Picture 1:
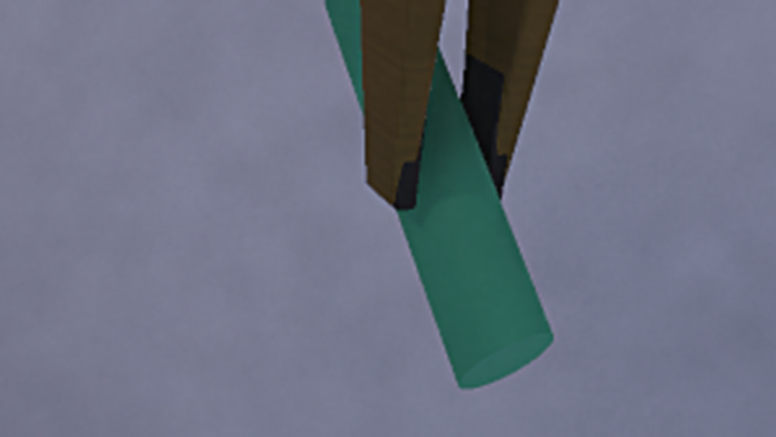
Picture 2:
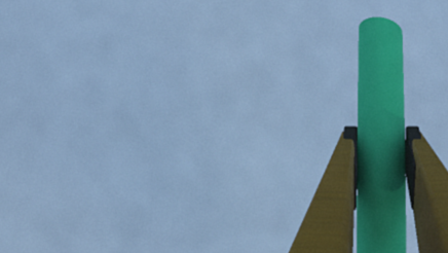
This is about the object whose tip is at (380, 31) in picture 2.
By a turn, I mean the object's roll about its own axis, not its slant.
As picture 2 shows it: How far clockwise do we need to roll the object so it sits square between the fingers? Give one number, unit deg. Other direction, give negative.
13
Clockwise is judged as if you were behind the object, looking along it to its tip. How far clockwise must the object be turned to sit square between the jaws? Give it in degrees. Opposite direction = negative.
13
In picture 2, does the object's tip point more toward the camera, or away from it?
Away
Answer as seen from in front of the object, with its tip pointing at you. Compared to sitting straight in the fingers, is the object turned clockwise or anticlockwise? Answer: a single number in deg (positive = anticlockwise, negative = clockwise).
-13
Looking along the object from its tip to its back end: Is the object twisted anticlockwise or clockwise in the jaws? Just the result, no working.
Clockwise
